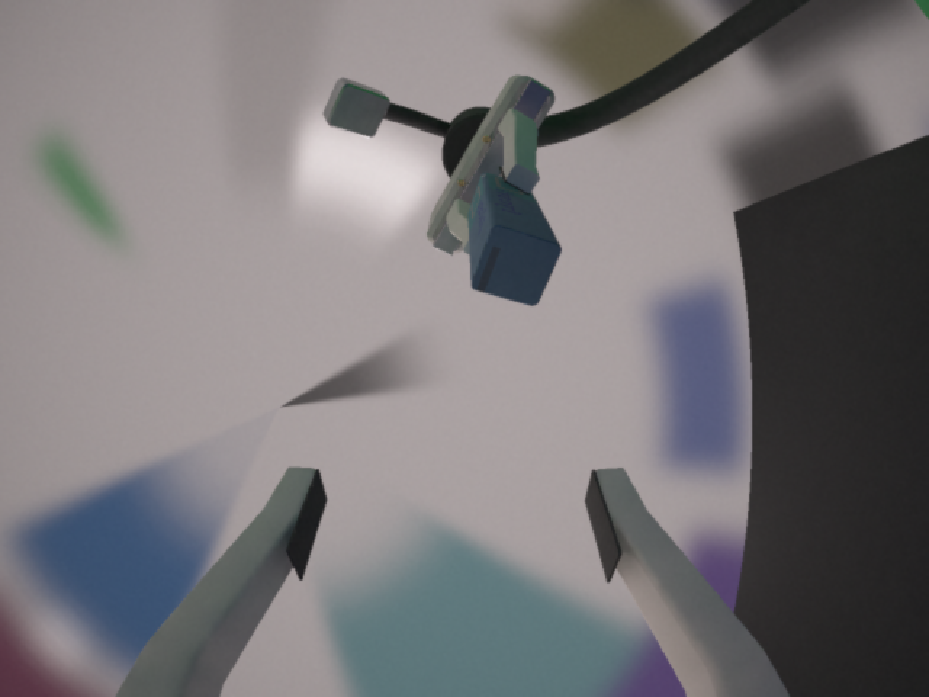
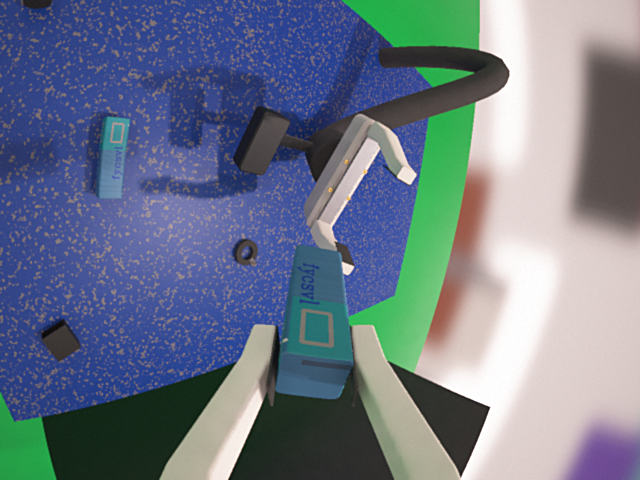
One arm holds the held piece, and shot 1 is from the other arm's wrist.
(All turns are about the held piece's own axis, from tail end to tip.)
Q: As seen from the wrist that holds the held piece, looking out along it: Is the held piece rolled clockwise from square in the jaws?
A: Yes

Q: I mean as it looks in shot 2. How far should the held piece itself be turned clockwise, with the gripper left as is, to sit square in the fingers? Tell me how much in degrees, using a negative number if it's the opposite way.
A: -11
